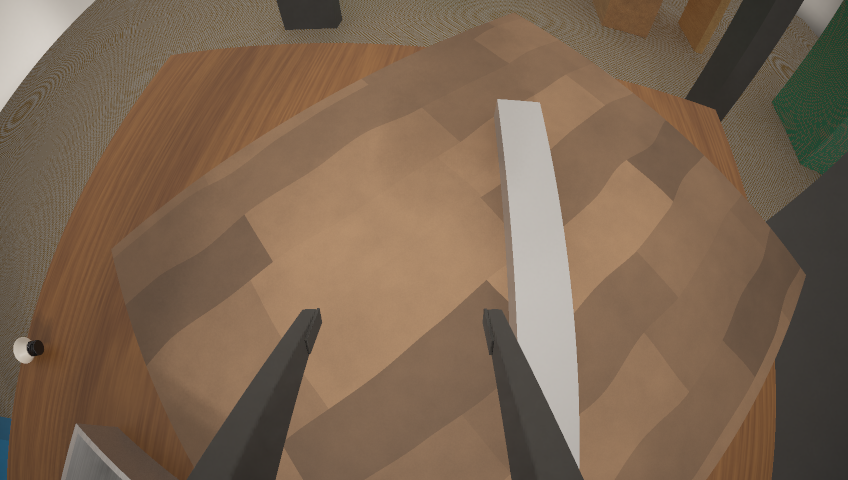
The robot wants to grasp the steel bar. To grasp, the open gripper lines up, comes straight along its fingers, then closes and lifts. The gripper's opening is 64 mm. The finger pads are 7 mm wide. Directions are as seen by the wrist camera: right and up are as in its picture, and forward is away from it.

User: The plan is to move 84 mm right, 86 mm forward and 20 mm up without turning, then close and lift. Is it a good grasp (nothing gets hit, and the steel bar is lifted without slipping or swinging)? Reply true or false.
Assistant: true

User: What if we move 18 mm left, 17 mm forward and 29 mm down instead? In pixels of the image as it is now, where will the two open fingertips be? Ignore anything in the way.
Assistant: (296, 366) and (435, 370)

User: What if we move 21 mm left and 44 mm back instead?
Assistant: (218, 339) and (430, 348)
